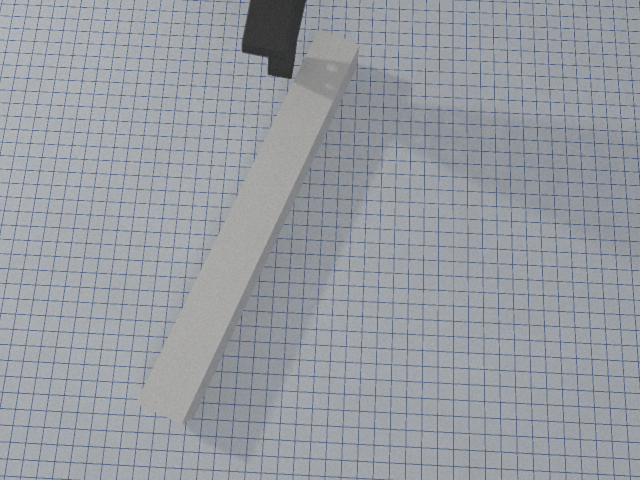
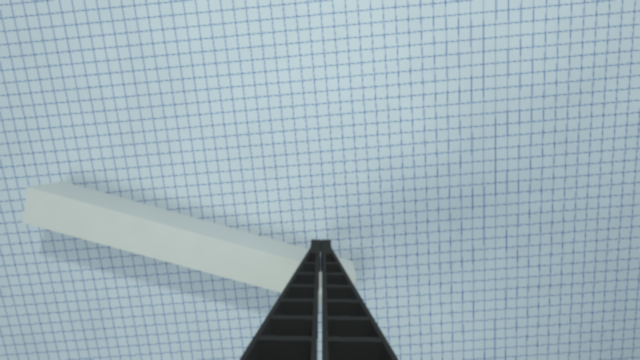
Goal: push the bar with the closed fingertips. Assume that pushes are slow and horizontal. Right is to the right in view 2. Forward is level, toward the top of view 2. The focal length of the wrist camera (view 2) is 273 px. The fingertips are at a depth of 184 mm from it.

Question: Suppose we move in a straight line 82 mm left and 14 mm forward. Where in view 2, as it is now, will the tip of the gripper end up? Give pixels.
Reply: (197, 228)

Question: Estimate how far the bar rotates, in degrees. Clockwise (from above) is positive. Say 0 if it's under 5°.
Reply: 0
